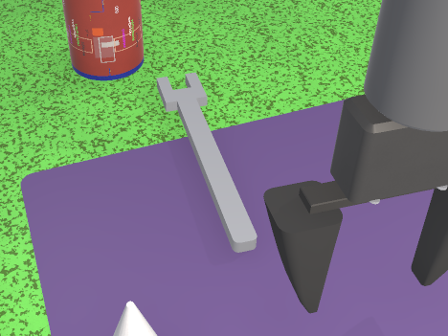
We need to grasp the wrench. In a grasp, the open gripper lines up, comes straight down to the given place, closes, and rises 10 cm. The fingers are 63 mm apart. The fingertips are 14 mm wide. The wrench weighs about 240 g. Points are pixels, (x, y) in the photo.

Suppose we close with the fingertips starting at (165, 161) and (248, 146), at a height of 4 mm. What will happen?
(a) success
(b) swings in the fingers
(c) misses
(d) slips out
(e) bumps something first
a
